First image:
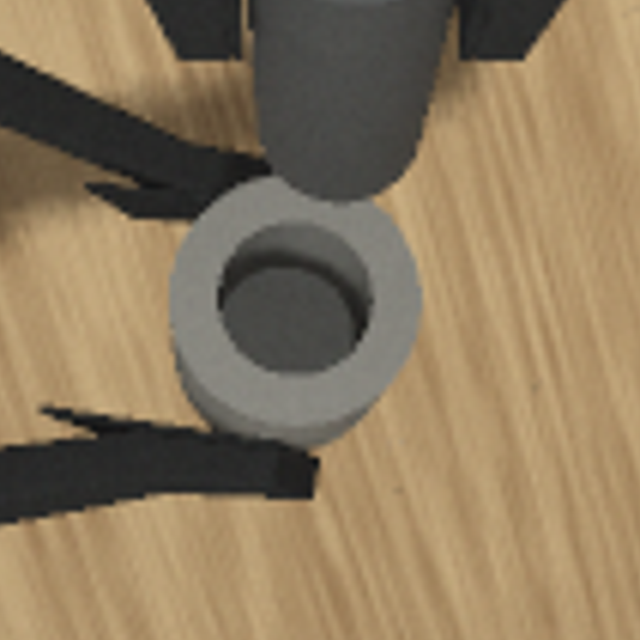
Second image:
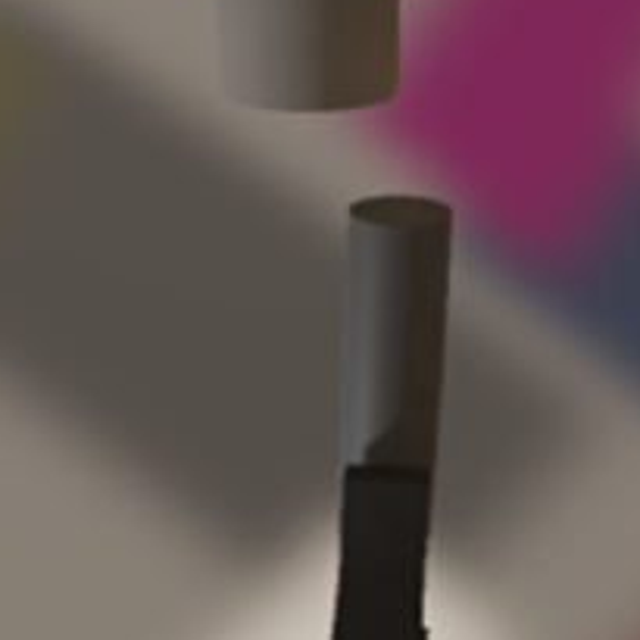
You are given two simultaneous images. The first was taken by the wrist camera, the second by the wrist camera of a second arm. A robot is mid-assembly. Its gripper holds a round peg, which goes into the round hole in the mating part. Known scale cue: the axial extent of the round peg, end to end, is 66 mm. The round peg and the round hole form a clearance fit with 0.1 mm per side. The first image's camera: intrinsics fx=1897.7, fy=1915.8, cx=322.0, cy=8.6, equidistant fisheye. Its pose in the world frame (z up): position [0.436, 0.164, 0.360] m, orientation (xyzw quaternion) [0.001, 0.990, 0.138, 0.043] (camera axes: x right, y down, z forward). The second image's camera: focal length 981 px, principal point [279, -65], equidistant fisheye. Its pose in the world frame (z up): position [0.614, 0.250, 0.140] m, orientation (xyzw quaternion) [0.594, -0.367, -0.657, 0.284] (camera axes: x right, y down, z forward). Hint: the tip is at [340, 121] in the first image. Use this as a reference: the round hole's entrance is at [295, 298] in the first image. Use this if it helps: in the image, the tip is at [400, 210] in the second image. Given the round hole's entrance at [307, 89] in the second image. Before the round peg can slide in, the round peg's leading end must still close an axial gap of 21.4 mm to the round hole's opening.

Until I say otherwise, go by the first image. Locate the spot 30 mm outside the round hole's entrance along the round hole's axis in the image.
[310, 248]
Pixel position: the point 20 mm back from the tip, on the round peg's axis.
[344, 67]
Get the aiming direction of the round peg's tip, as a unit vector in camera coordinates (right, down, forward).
[-0.01, 0.31, 0.95]
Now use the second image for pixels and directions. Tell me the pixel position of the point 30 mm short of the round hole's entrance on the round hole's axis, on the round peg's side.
[306, 260]
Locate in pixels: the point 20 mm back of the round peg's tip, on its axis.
[395, 318]
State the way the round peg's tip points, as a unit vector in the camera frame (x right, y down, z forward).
[0.01, -1.00, -0.03]
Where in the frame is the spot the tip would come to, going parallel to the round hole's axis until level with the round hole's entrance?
[404, 86]
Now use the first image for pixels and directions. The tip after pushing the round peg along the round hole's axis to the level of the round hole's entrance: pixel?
[327, 168]
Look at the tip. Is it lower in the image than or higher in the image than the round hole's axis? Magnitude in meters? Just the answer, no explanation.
higher, 0.0154 m
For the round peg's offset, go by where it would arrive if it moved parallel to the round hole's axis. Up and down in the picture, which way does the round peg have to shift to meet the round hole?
Down
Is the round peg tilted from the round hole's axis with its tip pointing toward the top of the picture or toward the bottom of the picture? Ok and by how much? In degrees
0°
